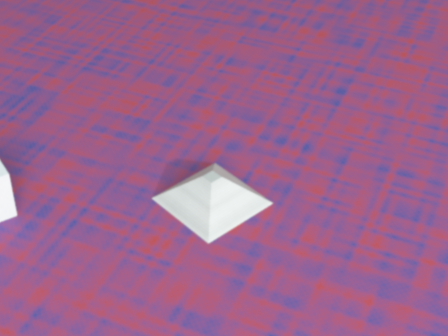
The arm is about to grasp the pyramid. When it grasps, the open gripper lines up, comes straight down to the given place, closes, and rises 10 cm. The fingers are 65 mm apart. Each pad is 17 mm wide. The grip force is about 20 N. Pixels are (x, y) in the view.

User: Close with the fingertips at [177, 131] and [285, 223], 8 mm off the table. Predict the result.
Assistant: It slips out of the fingers as they lift.
